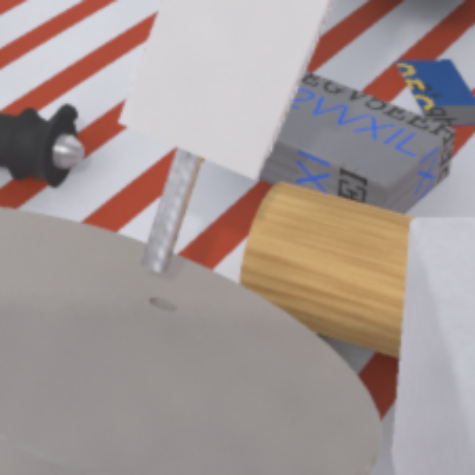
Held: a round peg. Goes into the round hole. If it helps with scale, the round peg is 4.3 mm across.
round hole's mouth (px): [162, 304]
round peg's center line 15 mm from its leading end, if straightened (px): [186, 179]
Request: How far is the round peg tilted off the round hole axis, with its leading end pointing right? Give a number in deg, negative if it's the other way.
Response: 3
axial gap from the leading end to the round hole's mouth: 5 mm
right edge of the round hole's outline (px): [176, 309]
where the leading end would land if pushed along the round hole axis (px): [143, 295]
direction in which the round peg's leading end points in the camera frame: [-0.30, 0.91, 0.27]
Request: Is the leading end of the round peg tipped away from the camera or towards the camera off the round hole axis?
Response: towards
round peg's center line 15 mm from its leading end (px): [182, 175]
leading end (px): [153, 267]
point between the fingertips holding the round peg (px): [199, 135]
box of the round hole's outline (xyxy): [148, 297, 176, 311]
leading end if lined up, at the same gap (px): [173, 275]
